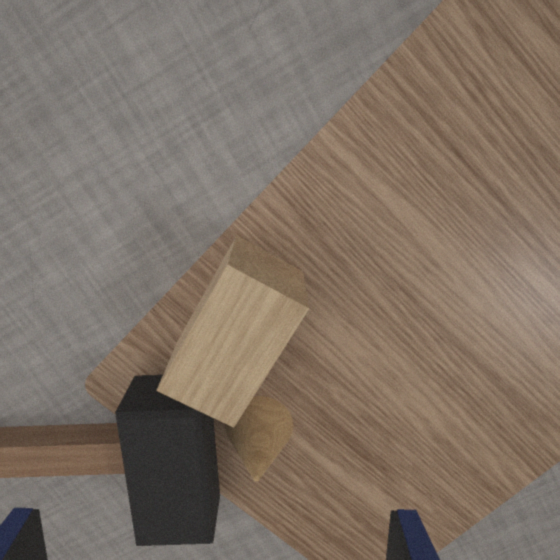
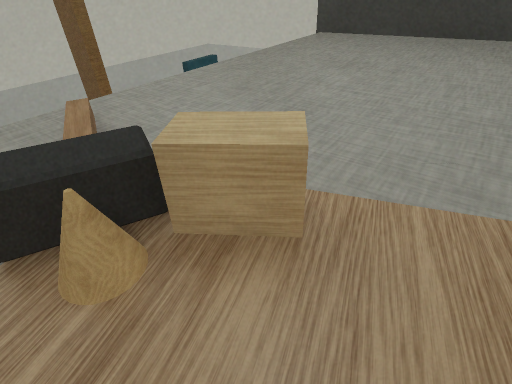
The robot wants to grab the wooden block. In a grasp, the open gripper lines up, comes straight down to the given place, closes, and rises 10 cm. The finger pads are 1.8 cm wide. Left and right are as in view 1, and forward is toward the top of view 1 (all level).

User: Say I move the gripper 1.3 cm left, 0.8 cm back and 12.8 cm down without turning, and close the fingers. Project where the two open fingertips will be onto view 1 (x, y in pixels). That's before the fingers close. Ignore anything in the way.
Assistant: (131, 346) and (308, 347)

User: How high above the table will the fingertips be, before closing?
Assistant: 5.2 cm

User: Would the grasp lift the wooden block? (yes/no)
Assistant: yes
